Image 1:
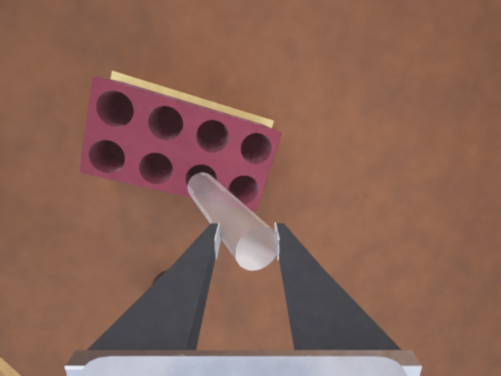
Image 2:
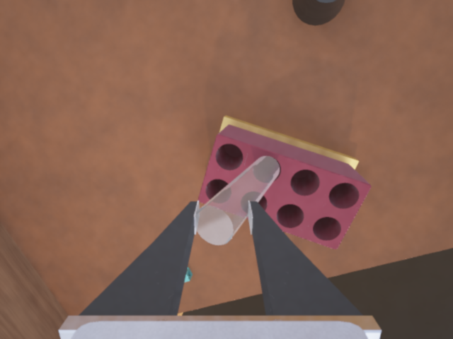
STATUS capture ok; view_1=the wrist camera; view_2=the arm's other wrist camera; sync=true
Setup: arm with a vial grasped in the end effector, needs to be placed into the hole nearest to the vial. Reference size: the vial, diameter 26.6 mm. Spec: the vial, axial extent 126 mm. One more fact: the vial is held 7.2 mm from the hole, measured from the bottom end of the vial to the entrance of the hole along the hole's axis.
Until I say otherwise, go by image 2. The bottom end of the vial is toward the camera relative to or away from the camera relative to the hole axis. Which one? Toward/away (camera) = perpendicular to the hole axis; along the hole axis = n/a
toward
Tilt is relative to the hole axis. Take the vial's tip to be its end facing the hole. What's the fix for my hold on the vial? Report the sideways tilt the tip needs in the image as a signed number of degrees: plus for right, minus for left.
-14°
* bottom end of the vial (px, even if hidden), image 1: (201, 186)
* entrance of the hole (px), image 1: (201, 179)
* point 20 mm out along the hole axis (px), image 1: (201, 185)
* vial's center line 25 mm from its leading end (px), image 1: (208, 194)
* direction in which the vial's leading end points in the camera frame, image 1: [-0.40, -0.28, 0.87]
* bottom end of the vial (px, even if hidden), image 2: (267, 168)
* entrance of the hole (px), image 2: (266, 169)
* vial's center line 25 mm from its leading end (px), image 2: (260, 175)
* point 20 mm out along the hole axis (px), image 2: (266, 176)
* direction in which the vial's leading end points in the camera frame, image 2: [0.40, -0.28, 0.87]
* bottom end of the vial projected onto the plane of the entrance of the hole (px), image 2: (267, 166)
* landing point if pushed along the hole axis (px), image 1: (201, 184)
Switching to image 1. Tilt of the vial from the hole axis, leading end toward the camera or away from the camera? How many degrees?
away, 1°
